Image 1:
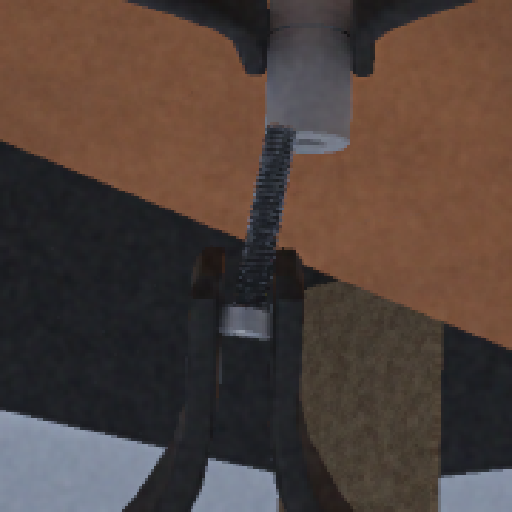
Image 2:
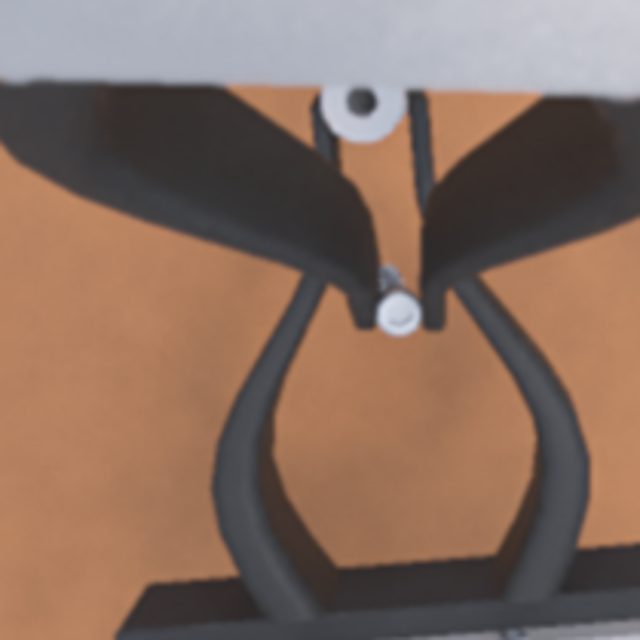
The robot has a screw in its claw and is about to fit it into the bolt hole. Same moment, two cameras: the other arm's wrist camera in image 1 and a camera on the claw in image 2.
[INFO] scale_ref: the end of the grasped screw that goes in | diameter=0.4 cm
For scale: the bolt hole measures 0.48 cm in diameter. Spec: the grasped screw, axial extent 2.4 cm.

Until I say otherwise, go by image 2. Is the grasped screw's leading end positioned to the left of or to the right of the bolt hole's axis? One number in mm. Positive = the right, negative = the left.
3.5

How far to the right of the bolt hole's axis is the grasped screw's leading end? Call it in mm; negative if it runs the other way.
3.5

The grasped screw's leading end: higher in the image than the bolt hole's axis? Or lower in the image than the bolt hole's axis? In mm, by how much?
lower, 26.5 mm

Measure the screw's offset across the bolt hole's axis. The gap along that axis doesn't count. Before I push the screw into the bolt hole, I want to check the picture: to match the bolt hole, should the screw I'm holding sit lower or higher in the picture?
higher

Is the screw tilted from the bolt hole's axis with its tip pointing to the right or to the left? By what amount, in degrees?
left, 8 deg

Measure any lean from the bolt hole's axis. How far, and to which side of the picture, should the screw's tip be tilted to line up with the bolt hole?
8° to the right

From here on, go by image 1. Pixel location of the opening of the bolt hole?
[307, 144]

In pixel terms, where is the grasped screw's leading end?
[281, 128]

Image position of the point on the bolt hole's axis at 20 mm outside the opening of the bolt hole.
[302, 284]

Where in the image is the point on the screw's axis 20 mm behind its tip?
[251, 297]

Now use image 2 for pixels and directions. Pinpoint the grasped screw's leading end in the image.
[386, 276]

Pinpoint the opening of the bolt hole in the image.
[361, 101]

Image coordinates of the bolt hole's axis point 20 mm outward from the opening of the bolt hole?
[348, 109]

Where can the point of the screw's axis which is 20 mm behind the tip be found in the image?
[397, 306]

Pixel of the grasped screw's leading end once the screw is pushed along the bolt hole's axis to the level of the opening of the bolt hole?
[388, 270]

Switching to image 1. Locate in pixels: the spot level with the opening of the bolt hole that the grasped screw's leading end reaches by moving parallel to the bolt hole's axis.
[283, 93]
